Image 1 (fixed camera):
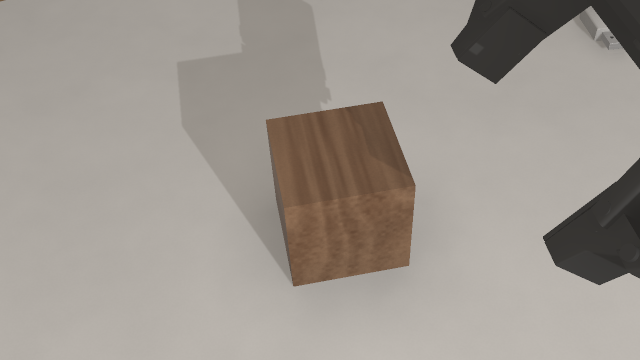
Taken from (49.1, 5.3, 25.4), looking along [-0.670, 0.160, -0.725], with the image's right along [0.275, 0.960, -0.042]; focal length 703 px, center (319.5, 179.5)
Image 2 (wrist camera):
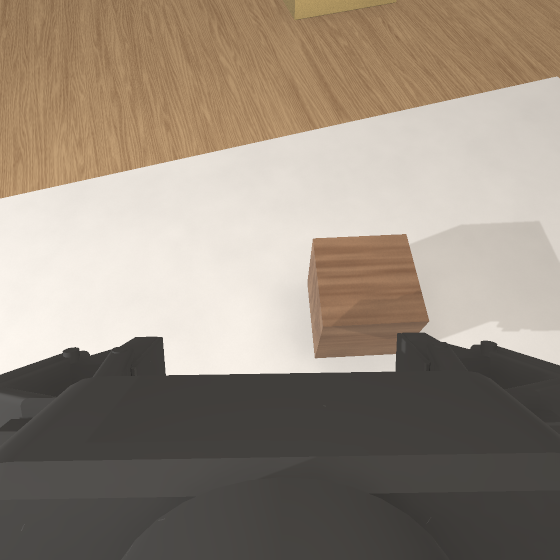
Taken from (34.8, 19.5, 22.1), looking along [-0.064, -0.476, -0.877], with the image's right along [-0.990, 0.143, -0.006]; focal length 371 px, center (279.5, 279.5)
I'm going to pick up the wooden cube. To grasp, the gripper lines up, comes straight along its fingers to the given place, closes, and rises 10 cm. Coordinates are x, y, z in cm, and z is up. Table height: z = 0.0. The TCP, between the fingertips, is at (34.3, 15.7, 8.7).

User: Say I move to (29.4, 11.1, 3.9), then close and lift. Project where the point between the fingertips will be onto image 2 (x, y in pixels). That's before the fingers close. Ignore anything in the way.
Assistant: (356, 293)

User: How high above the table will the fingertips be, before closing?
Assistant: 3.9 cm

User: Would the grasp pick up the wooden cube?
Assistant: Yes

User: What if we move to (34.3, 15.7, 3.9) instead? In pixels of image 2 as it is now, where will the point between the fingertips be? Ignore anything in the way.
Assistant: (280, 390)

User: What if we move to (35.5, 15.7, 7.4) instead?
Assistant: (249, 375)

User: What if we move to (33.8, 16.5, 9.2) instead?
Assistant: (295, 380)

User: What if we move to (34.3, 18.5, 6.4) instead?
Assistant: (289, 450)
